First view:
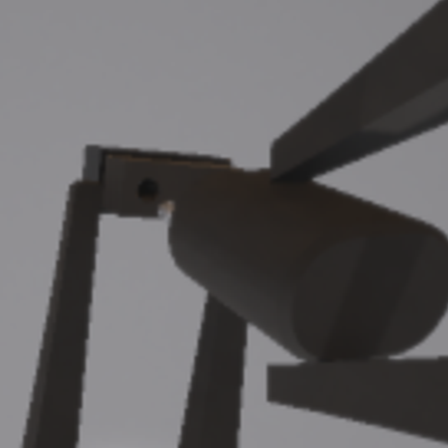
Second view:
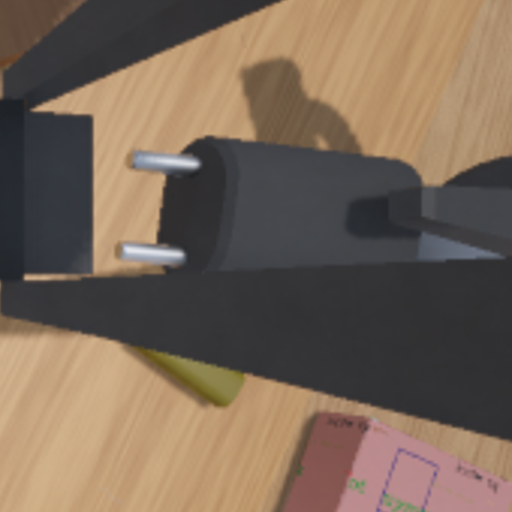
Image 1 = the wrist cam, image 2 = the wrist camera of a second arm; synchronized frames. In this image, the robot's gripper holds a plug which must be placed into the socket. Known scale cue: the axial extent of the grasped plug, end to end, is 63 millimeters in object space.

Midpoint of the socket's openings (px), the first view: (186, 193)
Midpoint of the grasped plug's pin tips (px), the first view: (206, 208)
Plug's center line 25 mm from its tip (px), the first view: (260, 236)
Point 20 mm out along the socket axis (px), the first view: (219, 204)
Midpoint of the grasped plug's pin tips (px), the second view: (123, 205)
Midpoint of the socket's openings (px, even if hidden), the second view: (74, 198)
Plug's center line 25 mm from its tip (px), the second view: (229, 216)
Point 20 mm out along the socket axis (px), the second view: (155, 202)
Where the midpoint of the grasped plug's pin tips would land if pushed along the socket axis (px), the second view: (79, 203)
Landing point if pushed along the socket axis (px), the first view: (190, 202)
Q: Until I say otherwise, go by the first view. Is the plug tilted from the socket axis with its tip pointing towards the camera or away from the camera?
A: Towards
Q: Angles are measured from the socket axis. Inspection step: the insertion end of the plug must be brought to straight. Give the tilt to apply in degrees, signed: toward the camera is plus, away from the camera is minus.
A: -5°
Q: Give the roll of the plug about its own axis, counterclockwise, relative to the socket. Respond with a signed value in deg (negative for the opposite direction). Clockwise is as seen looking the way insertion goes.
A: 6
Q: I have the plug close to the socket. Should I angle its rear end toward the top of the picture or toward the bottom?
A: Top
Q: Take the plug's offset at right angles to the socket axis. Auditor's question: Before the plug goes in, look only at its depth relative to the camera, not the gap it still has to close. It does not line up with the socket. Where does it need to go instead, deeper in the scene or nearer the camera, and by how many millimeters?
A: Nearer the camera, 1.6 mm
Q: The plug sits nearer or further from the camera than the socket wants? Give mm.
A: Further, 1.6 mm.
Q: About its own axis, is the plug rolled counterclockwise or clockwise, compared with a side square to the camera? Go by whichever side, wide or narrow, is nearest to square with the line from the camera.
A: Counterclockwise
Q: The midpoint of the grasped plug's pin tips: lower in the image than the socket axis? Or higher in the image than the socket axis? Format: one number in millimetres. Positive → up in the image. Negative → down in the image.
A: -1.7
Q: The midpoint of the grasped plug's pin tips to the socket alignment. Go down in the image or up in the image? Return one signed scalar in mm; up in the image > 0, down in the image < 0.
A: 1.7
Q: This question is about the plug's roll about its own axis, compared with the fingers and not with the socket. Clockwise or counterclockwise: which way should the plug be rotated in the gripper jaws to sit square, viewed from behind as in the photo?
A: Clockwise
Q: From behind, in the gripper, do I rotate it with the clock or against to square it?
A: with
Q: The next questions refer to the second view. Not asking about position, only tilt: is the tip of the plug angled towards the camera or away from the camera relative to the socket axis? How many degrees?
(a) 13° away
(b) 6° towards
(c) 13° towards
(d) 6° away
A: d
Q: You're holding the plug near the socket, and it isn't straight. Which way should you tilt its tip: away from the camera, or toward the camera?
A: toward
